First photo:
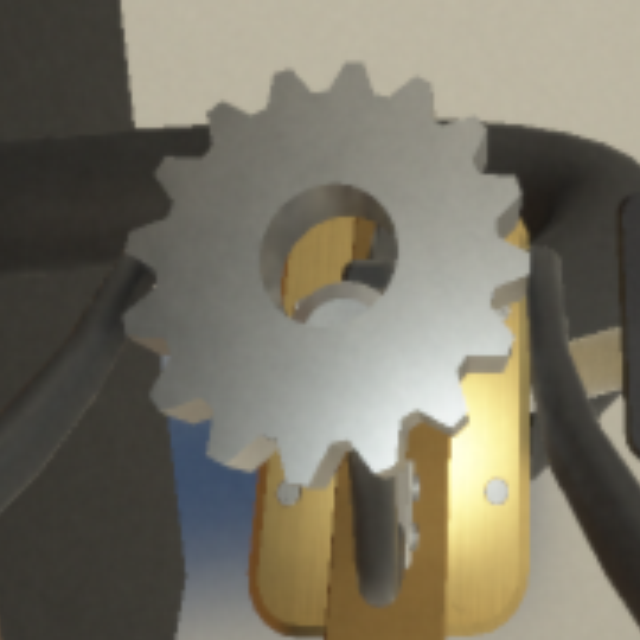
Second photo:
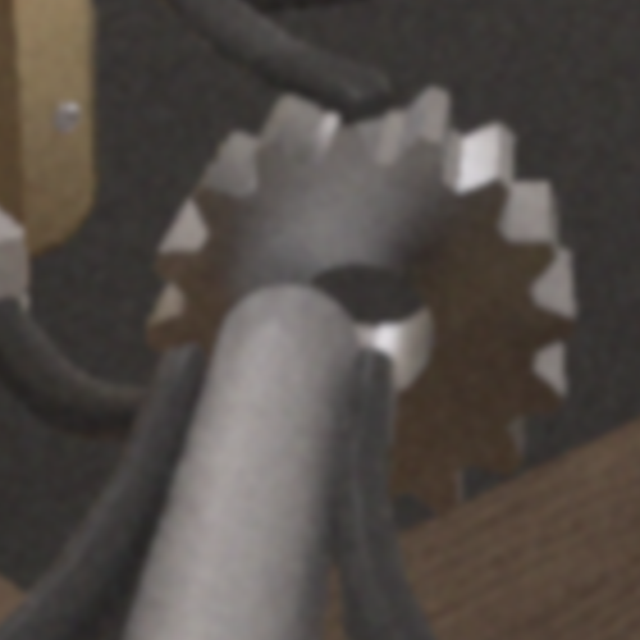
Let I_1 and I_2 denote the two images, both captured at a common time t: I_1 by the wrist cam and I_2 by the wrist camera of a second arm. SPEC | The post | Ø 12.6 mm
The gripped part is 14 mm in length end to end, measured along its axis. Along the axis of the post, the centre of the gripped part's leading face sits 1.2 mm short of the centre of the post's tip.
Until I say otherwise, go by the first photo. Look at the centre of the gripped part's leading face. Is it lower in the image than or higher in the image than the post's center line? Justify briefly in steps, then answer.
Leading end at x=343, y=279, post at x=340, y=340
Gap along the axis ≈ 1.2 mm
Pushed straight on, it lands at x=344, y=281
Its miss has a component of 59.6 px up in the image
Scale that way ≈ 9.93 px/mm
Offset = 59.6 / 9.93 = 6.0 mm
Final answer: Higher
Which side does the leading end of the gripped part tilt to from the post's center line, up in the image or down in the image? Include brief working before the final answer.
Leading end at x=343, y=279
10 mm back along its center line: x=333, y=260
If it were straight, that would be at x=336, y=265
The difference has a component of 4.9 px up in the image
At about 10.47 px/mm, that's 4.9 / 10.47 = 0.5 mm
Its rear end leans asin(0.5 / 10) = 3° that way, so its leading end points down in the image
Final answer: Down
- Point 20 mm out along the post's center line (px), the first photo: x=323, y=320
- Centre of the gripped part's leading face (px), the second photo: x=358, y=332
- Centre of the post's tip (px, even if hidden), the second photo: x=291, y=338
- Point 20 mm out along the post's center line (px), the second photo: x=313, y=239
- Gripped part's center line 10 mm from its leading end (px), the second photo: x=370, y=283
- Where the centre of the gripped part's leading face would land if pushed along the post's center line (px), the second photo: x=357, y=339
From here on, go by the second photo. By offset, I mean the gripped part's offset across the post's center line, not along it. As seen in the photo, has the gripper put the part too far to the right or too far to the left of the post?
It has put it too far to the right.
